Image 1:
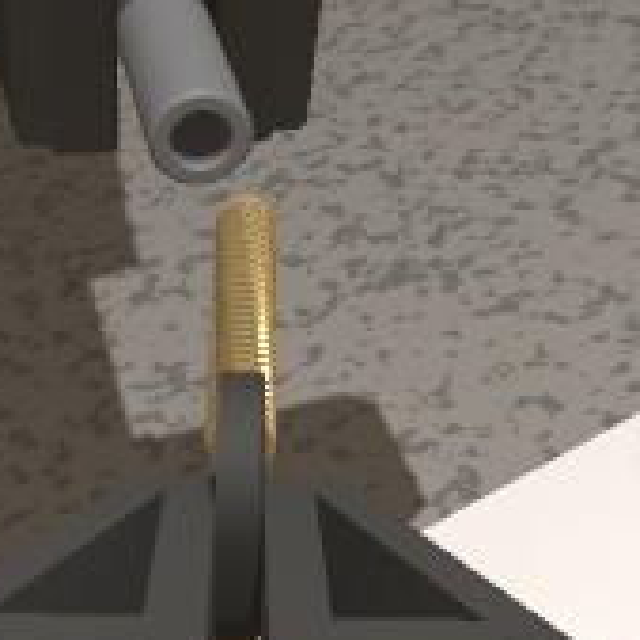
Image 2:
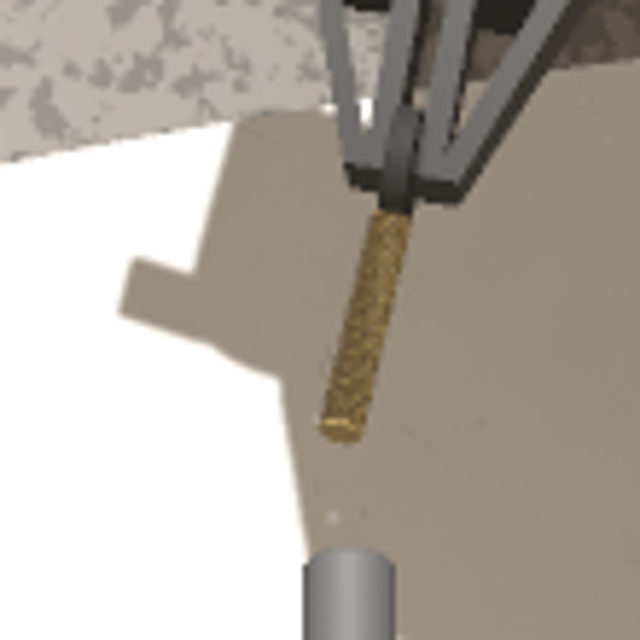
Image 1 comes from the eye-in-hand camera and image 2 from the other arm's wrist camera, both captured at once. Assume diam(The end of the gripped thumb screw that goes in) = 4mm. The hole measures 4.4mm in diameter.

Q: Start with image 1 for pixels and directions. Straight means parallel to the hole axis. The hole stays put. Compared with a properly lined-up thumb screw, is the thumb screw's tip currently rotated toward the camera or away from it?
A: The tip is rotated 4° away from the camera.
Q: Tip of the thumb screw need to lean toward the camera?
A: Yes
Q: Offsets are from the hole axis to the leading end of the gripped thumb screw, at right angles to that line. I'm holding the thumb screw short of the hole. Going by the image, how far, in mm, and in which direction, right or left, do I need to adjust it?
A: 1.0 mm, left
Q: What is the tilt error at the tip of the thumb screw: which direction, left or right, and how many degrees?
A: Right, 11°
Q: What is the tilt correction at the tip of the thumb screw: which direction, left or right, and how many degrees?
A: Left, 11°
